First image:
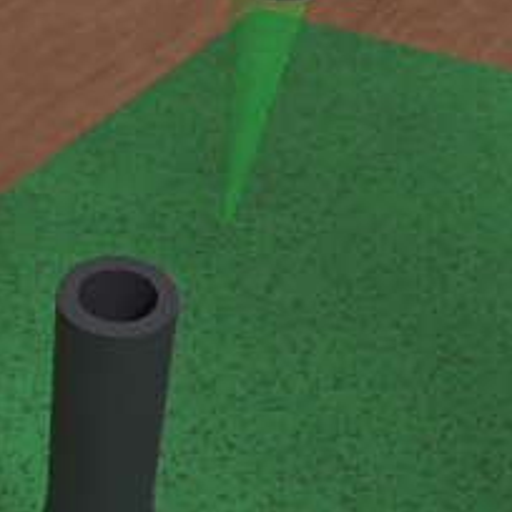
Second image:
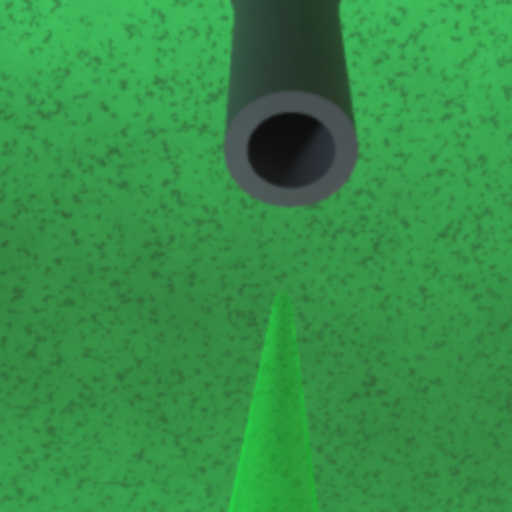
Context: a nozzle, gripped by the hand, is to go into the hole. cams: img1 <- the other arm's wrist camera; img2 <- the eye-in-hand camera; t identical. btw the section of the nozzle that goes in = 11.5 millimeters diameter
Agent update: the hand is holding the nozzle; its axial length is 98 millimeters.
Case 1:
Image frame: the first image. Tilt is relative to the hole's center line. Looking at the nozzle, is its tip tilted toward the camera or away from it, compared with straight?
away

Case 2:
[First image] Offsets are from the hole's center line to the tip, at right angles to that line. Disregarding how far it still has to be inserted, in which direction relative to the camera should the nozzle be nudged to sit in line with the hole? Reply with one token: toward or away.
toward

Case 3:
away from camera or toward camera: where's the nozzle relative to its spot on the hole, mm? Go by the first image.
away from camera, 14 mm

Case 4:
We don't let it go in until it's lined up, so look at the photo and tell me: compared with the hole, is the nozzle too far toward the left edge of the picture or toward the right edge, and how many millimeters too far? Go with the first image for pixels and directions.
Toward the right edge, 15 mm

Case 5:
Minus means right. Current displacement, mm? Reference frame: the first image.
-15 mm
